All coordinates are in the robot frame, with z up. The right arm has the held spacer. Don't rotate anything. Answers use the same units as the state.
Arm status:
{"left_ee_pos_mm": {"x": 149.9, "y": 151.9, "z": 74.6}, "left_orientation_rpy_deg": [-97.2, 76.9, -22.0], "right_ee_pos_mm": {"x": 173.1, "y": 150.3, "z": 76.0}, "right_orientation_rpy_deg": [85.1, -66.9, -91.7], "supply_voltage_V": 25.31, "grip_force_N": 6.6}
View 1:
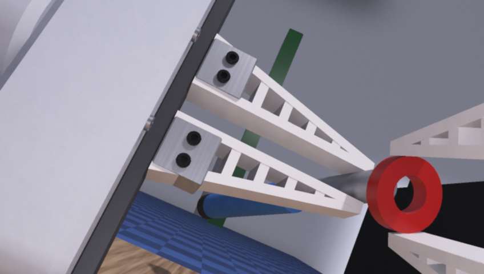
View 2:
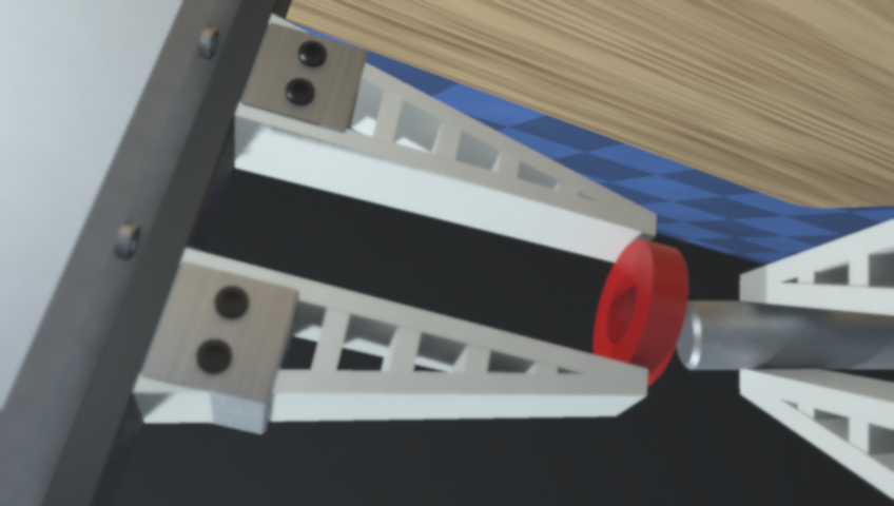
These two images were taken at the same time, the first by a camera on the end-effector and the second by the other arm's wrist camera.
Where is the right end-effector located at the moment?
{"x": 173.1, "y": 150.3, "z": 76.0}
